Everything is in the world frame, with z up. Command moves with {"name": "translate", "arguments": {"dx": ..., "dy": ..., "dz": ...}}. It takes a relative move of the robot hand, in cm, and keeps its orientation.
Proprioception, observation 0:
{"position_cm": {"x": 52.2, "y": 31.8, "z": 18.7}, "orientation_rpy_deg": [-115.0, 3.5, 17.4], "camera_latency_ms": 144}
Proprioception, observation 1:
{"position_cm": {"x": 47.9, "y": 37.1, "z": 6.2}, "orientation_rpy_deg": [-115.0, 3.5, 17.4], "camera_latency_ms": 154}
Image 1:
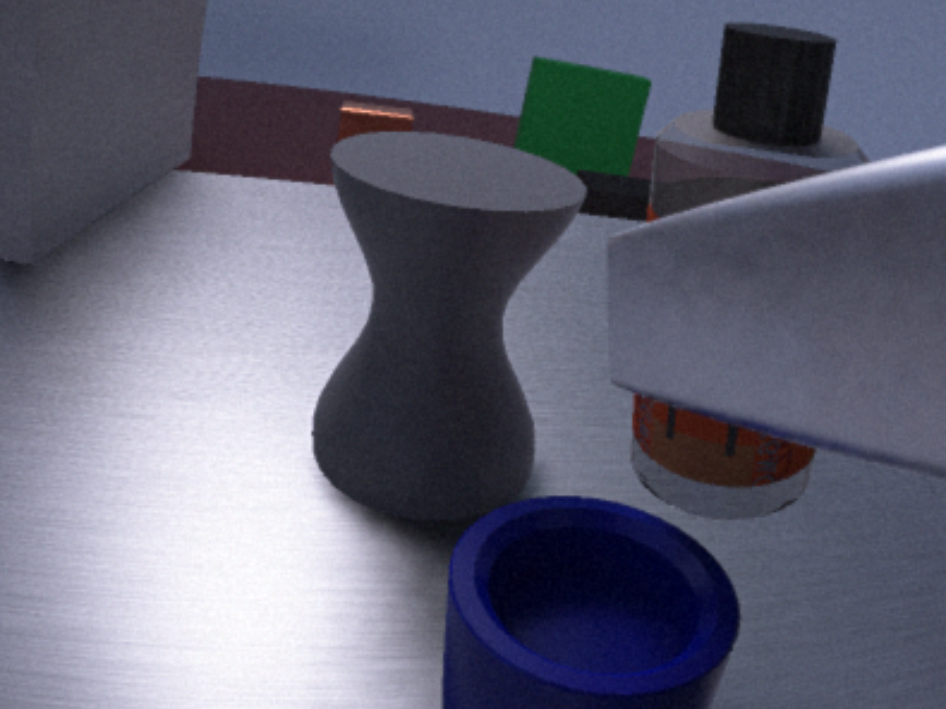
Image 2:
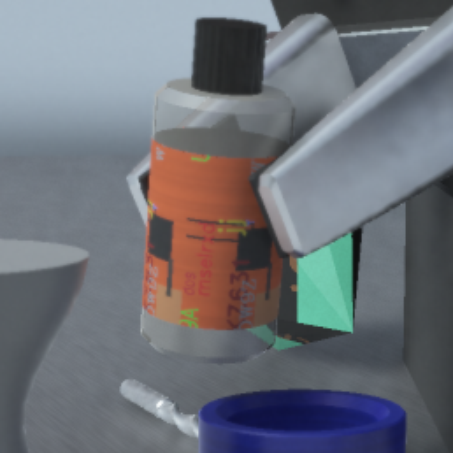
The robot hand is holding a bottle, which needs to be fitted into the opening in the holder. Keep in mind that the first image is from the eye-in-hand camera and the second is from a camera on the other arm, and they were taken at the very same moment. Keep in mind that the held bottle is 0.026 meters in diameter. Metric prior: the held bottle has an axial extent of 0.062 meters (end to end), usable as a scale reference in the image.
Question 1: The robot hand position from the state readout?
{"x": 47.9, "y": 37.1, "z": 6.2}
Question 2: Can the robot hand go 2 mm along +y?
{"name": "translate", "arguments": {"dx": 0.0, "dy": 0.2, "dz": 0.0}}
